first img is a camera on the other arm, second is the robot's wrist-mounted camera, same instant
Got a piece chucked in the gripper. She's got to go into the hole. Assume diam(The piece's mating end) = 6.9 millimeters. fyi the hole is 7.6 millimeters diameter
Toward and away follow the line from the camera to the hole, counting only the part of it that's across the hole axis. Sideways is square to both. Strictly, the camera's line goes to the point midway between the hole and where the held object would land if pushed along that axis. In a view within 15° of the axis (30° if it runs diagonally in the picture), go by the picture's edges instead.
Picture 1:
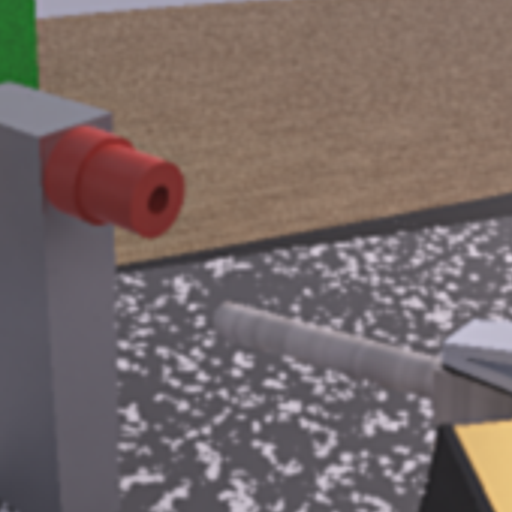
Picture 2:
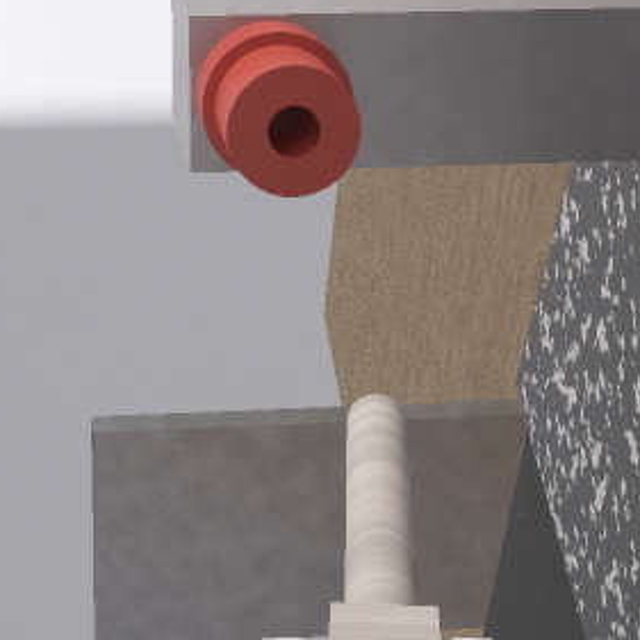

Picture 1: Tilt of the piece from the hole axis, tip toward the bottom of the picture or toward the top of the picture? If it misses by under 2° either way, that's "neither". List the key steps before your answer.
Tip at [223, 319]
50 mm back along its center line: [450, 383]
If it were straight, that would be at [451, 421]
The difference has a component of 36.2 px toward the top of the picture
At about 6.11 px/mm, that's 36.2 / 6.11 = 5.9 mm
Its rear end leans asin(5.9 / 50) = 7° that way, so its tip points toward the bottom of the picture
Final answer: Down

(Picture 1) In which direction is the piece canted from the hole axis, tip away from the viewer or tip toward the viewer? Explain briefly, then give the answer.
If it were straight, the piece would be seen about 58° from end-on
It's seen about 50° from end-on
Its rear end leans 58 - 50 = 8° toward the viewer, so its tip points away from the viewer
Final answer: Away

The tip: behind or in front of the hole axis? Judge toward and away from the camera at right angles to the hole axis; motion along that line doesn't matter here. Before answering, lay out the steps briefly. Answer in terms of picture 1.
Picture 1: tip at [223, 319], hole at [158, 200]
Picture 2: tip at [375, 419], hole at [294, 131]
Let g be the gap along the axis, d the offset away from picture 1's camera, and s the offset downward in picture 1
s ≈ 18.2 mm
In picture 1 it looks 20.0 mm out along the axis: 0.78 g + 0.62 d - 0.03 s = 20.0
In picture 2 it looks -10.3 mm across the axis (right is positive): 0.91 d + 0.41 s = -10.3
Solving: g = 41.9 mm, d = -19.5 mm
Final answer: In front

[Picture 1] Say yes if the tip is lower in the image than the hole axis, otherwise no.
Yes
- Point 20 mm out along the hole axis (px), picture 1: [223, 224]
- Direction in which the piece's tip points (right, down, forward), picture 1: [-0.65, -0.13, 0.75]
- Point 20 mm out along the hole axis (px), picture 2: [315, 165]
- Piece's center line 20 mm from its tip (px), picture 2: [378, 498]
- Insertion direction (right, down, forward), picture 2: [-0.10, -0.19, 0.98]
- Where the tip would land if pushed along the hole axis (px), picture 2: [322, 308]
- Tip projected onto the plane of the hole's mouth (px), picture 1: [77, 252]
